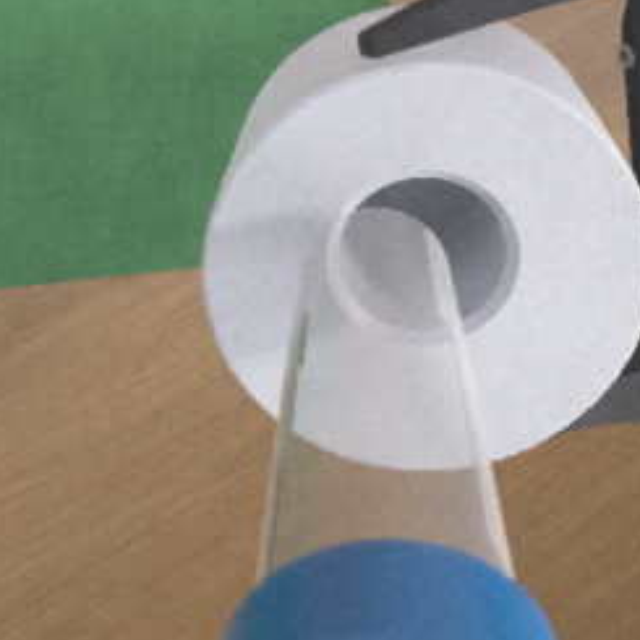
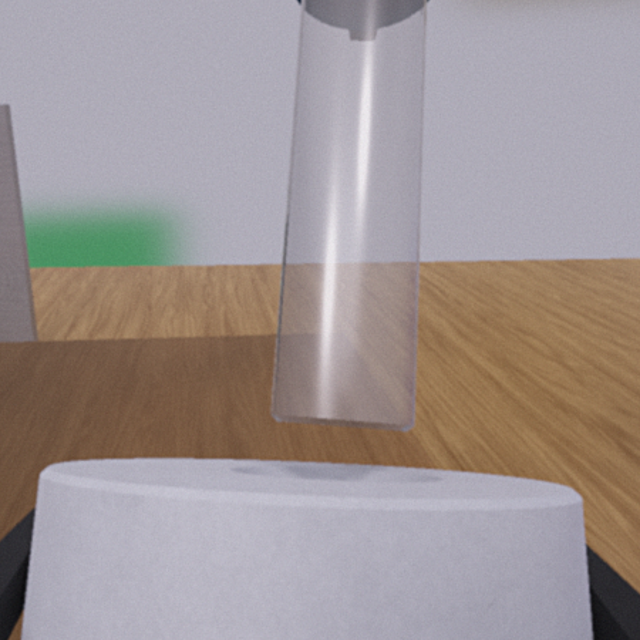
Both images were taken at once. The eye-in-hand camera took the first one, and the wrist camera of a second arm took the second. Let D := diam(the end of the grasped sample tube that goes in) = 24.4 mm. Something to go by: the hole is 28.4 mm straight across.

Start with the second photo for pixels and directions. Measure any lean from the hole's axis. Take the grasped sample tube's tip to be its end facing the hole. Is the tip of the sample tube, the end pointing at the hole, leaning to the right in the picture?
No
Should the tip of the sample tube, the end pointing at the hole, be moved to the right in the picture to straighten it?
Yes
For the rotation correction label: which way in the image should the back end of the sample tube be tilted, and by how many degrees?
Left, 3°
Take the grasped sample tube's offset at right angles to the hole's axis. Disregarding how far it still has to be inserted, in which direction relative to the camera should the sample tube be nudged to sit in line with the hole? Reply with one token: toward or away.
toward
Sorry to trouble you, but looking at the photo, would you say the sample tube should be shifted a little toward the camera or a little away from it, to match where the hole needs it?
toward
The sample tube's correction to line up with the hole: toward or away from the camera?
Toward
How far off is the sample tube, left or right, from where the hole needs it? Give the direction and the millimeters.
1.1 mm right
